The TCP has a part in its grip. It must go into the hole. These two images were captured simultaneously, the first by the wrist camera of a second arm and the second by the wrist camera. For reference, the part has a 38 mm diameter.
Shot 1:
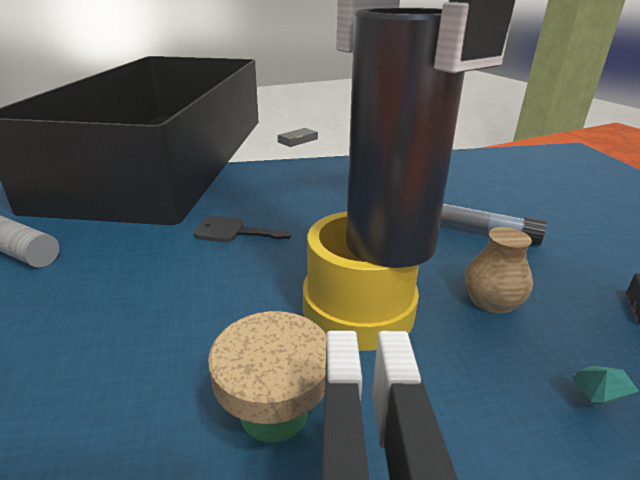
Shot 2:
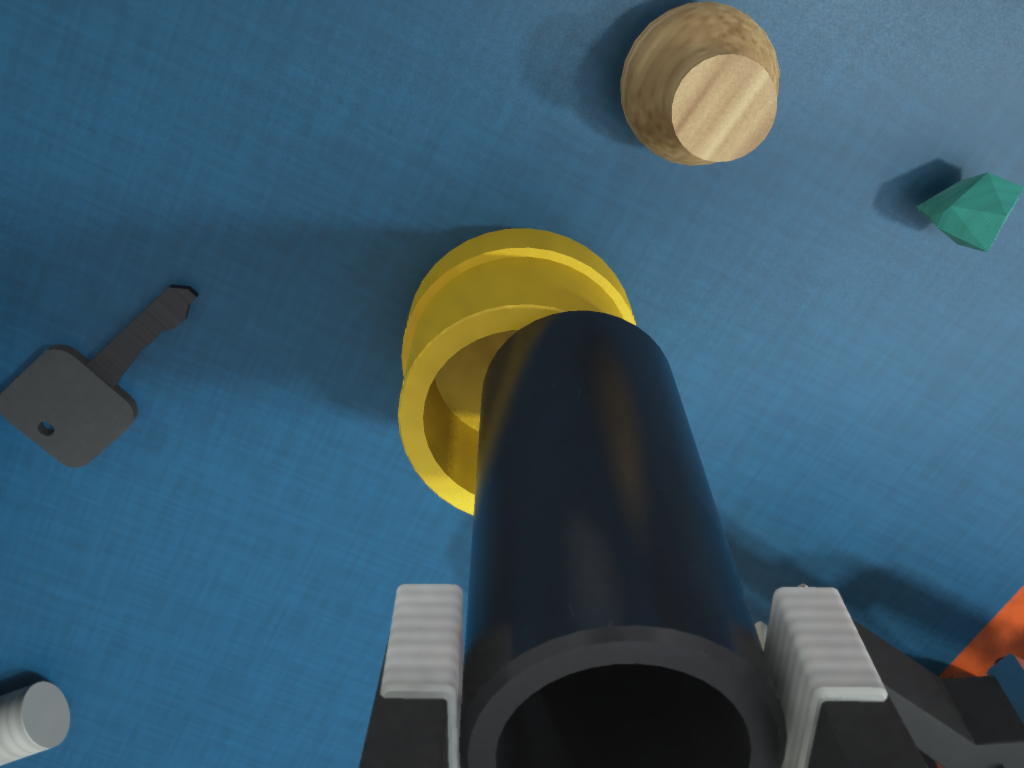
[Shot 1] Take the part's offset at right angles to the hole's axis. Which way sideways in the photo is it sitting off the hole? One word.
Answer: right

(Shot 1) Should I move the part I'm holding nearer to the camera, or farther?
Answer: I should move it farther.

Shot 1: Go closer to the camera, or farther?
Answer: Farther.
